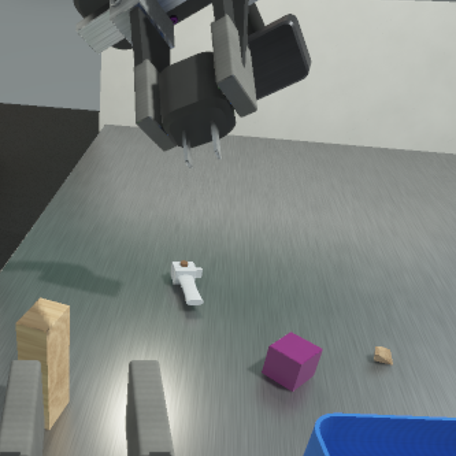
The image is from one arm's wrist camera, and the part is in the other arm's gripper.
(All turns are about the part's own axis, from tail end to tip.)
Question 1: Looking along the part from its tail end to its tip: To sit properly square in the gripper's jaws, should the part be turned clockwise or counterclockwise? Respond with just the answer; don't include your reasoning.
clockwise
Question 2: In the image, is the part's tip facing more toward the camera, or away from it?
toward
